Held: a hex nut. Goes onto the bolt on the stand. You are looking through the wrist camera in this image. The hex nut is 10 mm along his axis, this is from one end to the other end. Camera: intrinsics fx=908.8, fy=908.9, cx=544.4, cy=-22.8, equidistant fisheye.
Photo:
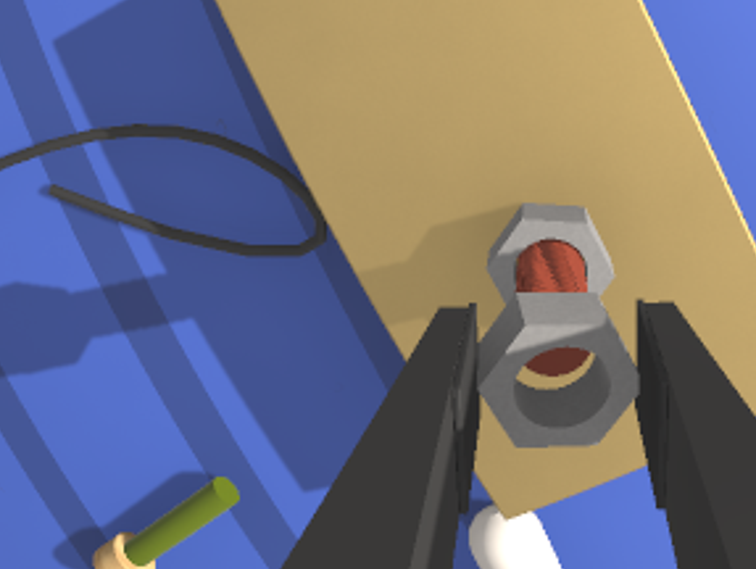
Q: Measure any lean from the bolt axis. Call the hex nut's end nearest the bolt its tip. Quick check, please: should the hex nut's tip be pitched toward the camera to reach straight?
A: No

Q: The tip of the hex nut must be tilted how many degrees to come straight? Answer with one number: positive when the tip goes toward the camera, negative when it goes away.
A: -4°

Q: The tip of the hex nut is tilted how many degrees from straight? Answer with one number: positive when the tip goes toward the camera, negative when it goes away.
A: +4°

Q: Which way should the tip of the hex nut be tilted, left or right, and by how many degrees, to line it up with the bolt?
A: Right, 8 degrees
